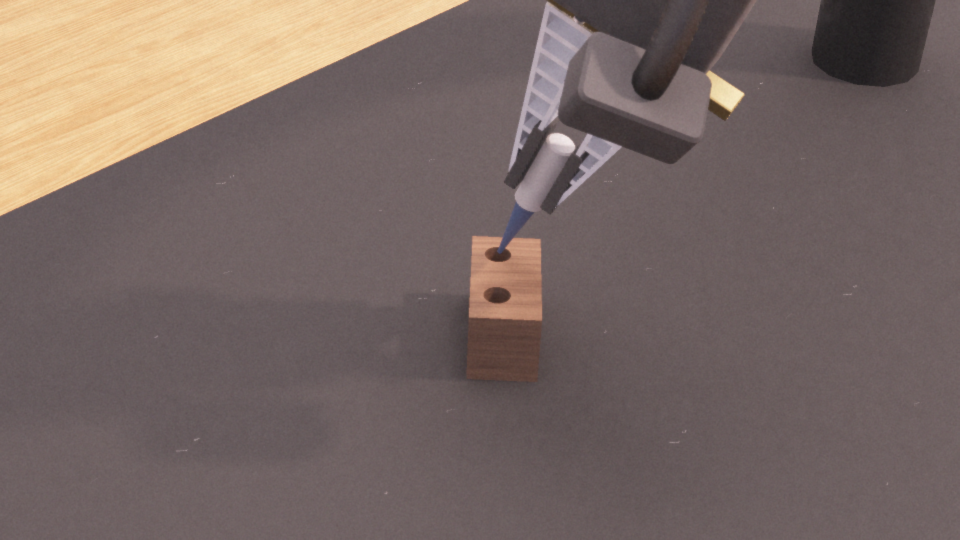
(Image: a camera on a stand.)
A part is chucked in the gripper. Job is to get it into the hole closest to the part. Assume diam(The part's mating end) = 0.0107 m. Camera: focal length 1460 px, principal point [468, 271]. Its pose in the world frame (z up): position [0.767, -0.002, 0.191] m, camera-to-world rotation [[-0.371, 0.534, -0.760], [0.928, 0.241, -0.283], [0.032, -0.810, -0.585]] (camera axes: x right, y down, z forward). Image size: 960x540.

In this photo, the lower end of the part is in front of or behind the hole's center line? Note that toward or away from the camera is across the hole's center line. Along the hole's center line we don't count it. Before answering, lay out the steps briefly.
Bottom at [499, 251], hole at [498, 254]
Gap along the axis ≈ 0.5 mm
Pushed straight in, it lands at [499, 252]
Its miss has a component of 1.8 px away from the viewer
Scale that way ≈ 1.2 px/mm
Offset = 1.8 / 1.2 = 1.5 mm
So: Behind
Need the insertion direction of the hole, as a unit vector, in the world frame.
[0.00, 0.00, -1.00]
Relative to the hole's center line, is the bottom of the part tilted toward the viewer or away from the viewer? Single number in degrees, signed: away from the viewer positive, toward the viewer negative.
9
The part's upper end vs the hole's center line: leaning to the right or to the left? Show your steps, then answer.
Bottom at [499, 251]
50 mm back along its center line: [541, 179]
If it were straight, that would be at [504, 162]
The difference has a component of 37.6 px to the right
At about 2.2 px/mm, that's 37.6 / 2.2 = 17.1 mm
Its upper end leans asin(17.1 / 50) = 20° that way, so its bottom points to the left
So: Right
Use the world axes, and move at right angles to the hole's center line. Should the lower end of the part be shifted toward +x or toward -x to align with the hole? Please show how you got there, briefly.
Move to the right ≈ -0.6 mm, along [-0.33, 0.95, 0.00]
Move away from the viewer ≈ -1.5 mm, along [-0.95, -0.33, 0.00]
x: -0.6 × -0.33 + -1.5 × -0.95 = 1.6 mm
So: +x
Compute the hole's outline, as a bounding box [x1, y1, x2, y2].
[484, 246, 511, 262]
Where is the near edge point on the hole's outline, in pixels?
[497, 262]
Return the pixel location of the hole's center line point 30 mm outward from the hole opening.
[500, 201]
